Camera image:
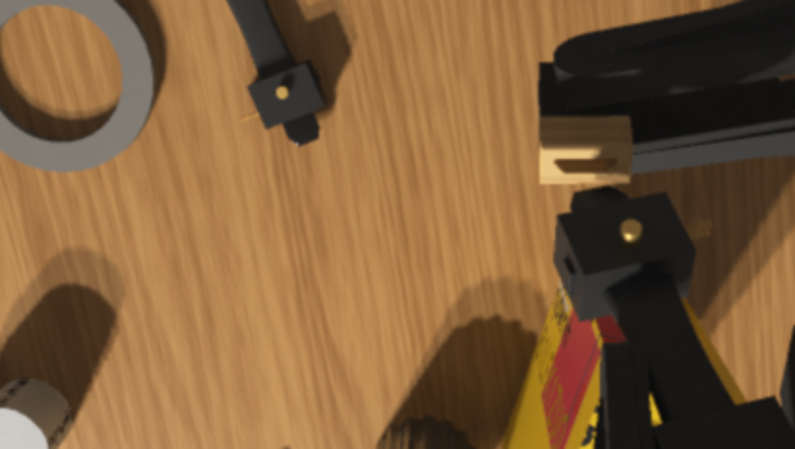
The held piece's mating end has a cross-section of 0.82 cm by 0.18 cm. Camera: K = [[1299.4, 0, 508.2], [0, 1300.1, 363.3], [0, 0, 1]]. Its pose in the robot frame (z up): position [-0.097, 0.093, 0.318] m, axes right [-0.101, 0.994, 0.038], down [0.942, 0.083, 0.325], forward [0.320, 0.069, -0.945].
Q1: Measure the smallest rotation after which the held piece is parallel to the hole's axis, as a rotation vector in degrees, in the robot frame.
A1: [17, -9, -7]
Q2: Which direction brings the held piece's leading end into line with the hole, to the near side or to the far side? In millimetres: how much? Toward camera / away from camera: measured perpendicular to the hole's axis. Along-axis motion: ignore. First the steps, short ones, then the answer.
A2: Leading end at (591, 191), hole at (586, 166)
Gap along the axis ≈ 2.4 mm
Pushed straight in, it lands at (590, 180)
Its miss has a component of 14.7 px to the far side
Scale that way ≈ 6.2 px/mm
Offset = 14.7 / 6.2 = 2.4 mm
So: Near side, 2.4 mm
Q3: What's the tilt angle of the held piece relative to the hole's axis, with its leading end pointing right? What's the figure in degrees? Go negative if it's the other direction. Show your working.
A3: Leading end at (591, 191)
30 mm back along its center line: (673, 360)
If it were straight, that would be at (601, 334)
The difference has a component of 70.7 px right
At about 8.38 px/mm, that's 70.7 / 8.38 = 8.4 mm
Its back end leans asin(8.4 / 30) = 16° that way, so its leading end points left
So: -16
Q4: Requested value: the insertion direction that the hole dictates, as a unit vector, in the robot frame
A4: [-0.39, 0.00, -0.92]
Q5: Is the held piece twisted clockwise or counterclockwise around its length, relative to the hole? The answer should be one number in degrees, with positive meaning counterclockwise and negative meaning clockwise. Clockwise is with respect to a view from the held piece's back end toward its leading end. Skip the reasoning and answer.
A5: 0
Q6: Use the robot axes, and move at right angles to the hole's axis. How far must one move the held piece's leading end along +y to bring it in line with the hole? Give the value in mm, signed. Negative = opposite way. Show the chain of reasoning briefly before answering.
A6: Move right ≈ -0.4 mm, along [-0.19, 0.98, 0.08]
Move to the far side ≈ -2.4 mm, along [0.90, 0.21, -0.38]
y: -0.4 × 0.98 + -2.4 × 0.21 = -0.9 mm
So: -0.9
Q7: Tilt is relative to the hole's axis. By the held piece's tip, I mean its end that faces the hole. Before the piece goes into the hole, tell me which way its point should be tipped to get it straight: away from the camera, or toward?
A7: Away
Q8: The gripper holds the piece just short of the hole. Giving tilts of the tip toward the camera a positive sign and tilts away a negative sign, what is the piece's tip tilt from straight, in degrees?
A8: +13°
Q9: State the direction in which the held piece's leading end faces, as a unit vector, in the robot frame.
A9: [-0.51, -0.32, -0.80]
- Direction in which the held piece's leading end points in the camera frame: [-0.30, -0.77, 0.57]
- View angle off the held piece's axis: 50°
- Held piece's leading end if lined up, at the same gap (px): (586, 176)
